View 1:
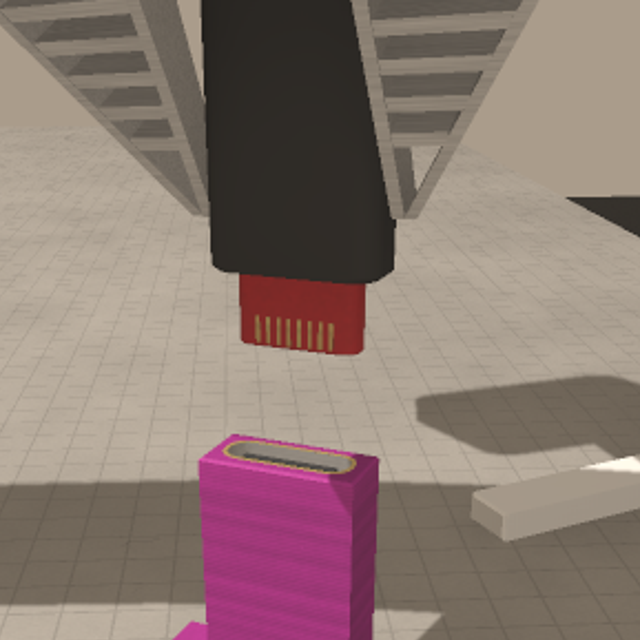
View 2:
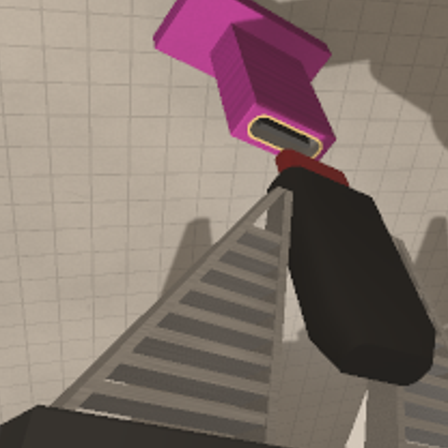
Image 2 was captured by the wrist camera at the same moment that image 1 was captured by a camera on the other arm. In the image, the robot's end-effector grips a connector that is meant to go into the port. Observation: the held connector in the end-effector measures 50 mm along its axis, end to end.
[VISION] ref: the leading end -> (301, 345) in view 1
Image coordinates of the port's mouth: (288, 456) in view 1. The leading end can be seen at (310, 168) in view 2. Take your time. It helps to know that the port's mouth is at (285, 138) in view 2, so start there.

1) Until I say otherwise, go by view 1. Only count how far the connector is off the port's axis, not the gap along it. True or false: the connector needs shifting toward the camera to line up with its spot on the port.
True
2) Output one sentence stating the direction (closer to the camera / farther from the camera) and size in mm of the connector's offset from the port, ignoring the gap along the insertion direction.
The connector is 2.6 mm farther from the camera.
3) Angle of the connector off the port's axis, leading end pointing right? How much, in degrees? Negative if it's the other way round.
0
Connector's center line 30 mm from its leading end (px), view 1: (301, 92)
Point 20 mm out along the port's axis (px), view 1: (287, 308)
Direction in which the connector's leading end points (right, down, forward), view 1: [0.01, 0.89, 0.46]
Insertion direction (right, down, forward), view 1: [0.01, 0.89, 0.46]
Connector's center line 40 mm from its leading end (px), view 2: (368, 316)
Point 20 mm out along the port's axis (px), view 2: (306, 195)
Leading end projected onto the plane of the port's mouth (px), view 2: (295, 129)
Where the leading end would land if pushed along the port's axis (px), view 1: (301, 449)
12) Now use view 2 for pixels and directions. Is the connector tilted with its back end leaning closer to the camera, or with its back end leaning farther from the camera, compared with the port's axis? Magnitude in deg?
0 degrees
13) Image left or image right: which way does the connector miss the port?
Image right
